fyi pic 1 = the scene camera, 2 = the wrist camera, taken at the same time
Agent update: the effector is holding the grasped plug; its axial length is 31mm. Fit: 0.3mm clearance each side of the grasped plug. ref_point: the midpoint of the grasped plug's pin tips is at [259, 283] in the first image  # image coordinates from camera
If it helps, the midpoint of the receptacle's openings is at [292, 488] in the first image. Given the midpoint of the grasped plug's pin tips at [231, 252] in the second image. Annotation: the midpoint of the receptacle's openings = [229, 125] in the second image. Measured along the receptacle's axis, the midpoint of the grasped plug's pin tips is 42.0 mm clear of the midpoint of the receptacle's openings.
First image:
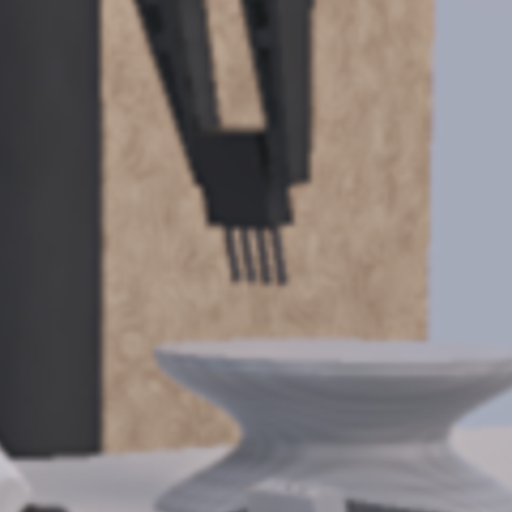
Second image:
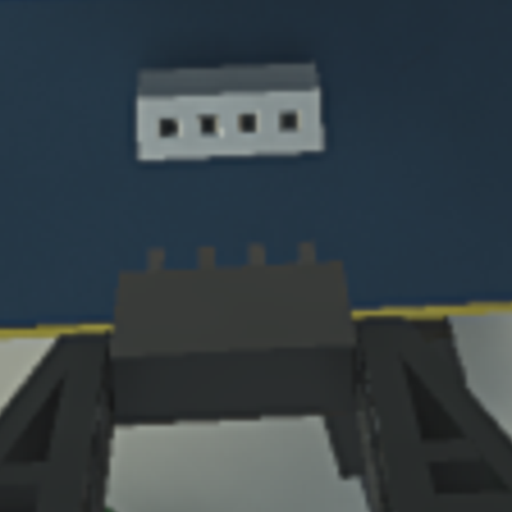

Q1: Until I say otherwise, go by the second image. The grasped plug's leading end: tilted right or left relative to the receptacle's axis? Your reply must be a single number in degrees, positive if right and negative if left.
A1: 0

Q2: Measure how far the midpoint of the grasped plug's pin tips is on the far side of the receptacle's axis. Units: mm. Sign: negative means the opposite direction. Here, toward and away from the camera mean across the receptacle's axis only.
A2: 0.0
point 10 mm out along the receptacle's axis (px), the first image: [285, 440]
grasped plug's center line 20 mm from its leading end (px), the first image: [243, 182]
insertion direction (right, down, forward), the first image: [0.15, 0.93, 0.32]
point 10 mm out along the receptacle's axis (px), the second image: [229, 150]
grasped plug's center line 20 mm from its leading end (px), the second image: [233, 335]
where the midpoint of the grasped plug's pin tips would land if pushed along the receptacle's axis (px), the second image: [229, 125]
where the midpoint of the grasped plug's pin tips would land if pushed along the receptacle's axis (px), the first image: [292, 488]

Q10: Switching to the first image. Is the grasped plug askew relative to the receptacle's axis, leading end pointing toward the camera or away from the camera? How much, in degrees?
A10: 0°
